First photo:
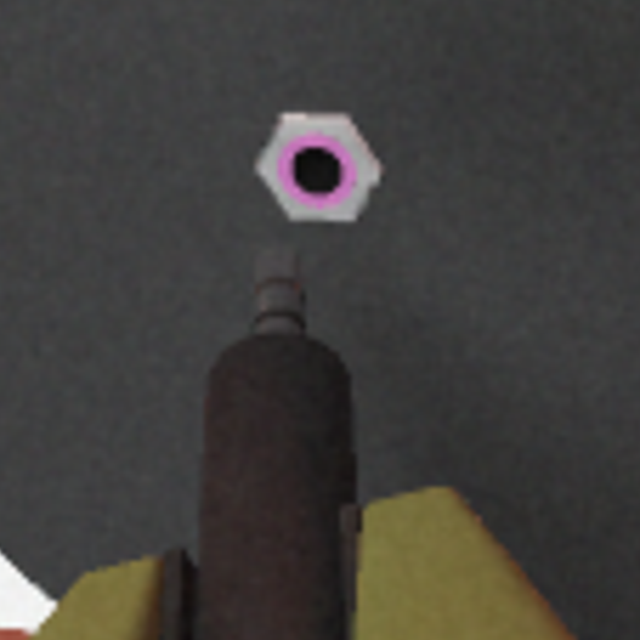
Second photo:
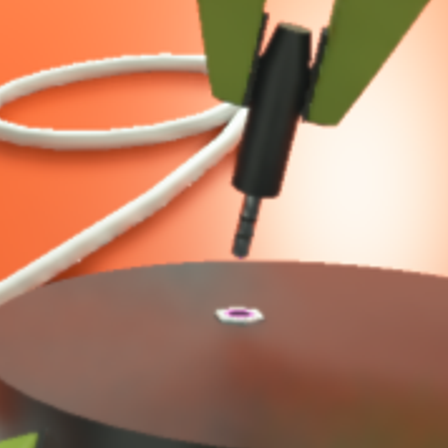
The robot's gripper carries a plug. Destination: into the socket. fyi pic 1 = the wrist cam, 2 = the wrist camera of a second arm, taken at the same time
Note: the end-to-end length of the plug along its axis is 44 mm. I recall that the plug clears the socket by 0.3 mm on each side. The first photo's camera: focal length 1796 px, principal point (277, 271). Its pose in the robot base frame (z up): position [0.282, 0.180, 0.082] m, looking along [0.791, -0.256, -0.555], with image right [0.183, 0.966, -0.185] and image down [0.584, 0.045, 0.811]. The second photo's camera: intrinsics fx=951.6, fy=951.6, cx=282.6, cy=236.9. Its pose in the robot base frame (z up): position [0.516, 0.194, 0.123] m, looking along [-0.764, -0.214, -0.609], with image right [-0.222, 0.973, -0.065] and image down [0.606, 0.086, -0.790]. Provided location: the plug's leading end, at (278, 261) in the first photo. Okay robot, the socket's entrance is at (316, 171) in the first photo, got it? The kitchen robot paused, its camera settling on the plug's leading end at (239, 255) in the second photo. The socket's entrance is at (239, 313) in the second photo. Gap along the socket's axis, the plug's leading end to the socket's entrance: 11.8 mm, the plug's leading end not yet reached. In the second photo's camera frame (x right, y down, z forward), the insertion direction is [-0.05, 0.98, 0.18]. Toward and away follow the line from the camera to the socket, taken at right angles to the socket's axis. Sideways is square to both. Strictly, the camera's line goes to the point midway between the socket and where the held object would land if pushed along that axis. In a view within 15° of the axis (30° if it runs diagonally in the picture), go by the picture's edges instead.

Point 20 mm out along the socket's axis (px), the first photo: (246, 290)
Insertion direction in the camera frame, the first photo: [0.25, -0.44, 0.86]
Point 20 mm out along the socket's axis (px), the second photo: (243, 211)
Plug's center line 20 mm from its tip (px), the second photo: (262, 158)
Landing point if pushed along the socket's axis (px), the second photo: (236, 316)
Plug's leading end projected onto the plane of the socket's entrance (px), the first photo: (317, 193)
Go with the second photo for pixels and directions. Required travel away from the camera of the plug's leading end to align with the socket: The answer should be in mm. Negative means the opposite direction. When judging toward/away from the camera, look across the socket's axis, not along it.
2
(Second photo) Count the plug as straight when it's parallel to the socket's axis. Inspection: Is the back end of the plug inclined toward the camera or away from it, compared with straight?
The back end is inclined 13° toward the camera.
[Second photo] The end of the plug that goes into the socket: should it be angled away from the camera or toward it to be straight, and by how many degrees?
Toward the camera, 13°
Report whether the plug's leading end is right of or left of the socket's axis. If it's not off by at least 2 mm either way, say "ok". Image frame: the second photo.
ok
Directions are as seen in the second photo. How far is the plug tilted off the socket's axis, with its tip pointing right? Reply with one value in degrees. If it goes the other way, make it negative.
-10
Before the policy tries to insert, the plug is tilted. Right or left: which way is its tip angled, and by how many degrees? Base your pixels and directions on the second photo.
Left, 10 degrees
